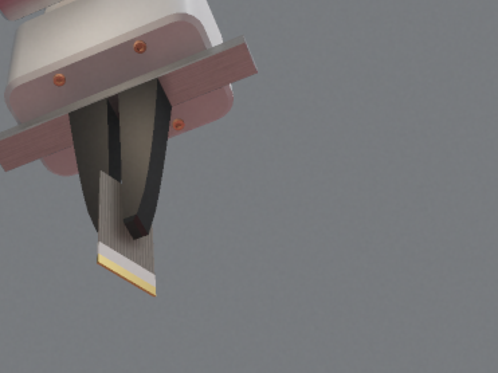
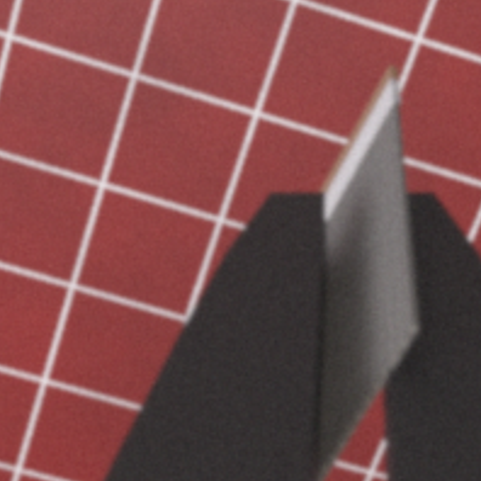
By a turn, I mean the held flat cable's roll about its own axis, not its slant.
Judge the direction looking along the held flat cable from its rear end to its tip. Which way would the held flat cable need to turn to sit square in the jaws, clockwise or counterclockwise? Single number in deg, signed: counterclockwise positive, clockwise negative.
+27
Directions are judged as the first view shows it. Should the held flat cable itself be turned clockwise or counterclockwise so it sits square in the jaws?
clockwise
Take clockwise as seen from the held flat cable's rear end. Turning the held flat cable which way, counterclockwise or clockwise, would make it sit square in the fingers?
counterclockwise
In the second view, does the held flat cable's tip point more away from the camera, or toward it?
away
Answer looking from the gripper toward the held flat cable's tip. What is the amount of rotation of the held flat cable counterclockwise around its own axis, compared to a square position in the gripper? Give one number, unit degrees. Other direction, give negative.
-27
